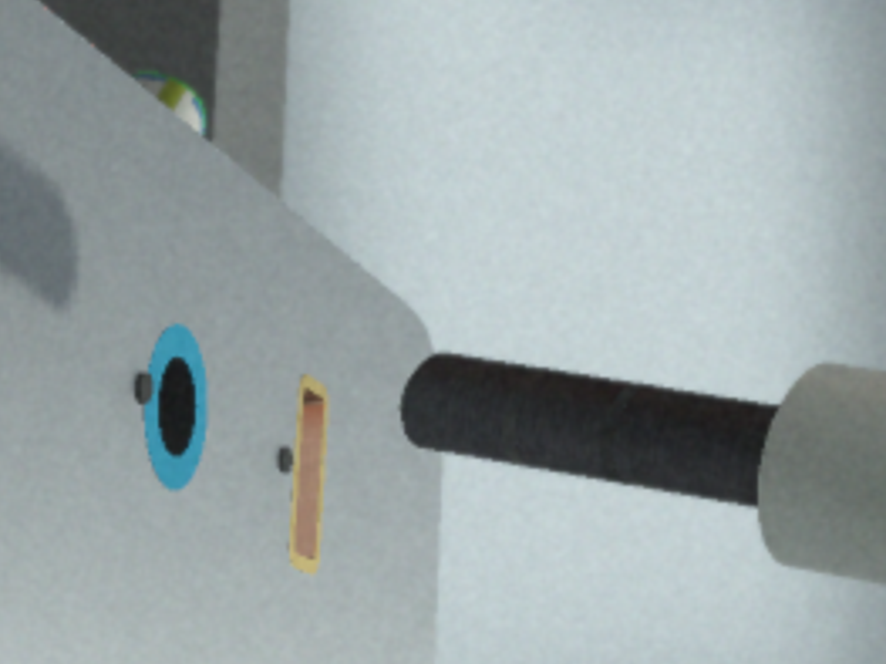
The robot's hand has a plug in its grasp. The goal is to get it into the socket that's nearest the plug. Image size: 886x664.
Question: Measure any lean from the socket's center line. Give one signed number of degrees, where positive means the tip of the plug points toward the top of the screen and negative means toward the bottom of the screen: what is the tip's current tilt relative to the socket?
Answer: 12
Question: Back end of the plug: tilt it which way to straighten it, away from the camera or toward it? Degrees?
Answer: Away from the camera, 24°
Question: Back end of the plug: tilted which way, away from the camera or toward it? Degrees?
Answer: Toward the camera, 24°
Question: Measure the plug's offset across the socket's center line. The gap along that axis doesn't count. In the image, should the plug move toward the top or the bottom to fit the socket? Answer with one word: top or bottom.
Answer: top
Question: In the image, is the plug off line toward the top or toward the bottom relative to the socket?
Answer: Toward the bottom
